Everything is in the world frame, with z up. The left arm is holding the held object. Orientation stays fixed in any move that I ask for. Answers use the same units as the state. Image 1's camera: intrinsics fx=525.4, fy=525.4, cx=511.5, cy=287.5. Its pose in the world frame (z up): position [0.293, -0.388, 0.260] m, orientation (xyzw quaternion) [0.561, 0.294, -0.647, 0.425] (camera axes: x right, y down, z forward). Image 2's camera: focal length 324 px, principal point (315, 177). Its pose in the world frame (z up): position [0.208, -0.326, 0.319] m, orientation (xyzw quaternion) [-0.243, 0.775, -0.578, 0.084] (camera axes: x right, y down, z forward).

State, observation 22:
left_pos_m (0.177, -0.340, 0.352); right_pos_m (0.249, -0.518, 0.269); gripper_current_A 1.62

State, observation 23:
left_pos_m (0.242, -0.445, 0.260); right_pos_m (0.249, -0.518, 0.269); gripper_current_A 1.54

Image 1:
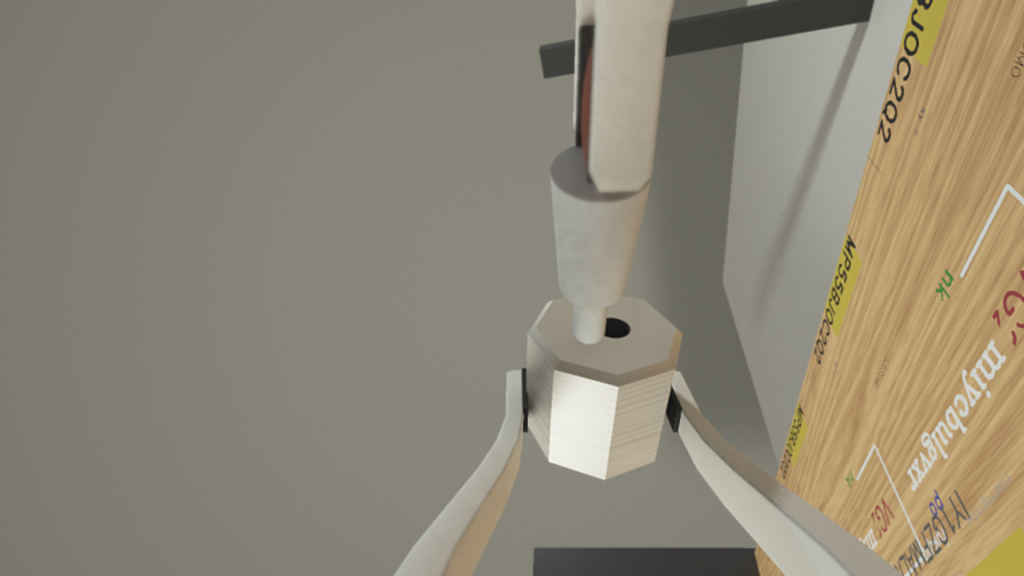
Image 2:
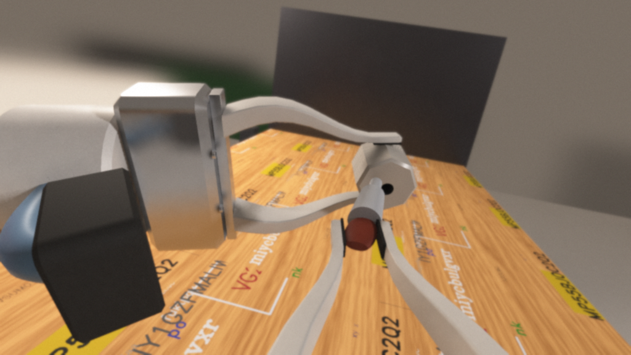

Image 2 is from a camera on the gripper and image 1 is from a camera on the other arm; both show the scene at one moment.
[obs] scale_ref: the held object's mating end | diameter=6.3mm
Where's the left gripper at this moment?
(0.242, -0.445, 0.260)
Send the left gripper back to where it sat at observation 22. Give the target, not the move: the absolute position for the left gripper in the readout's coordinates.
(0.177, -0.340, 0.352)
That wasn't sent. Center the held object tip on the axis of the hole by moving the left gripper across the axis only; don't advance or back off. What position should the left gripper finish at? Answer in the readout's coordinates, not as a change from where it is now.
(0.235, -0.450, 0.254)
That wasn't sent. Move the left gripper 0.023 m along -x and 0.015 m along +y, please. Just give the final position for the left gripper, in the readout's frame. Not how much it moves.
(0.219, -0.430, 0.260)
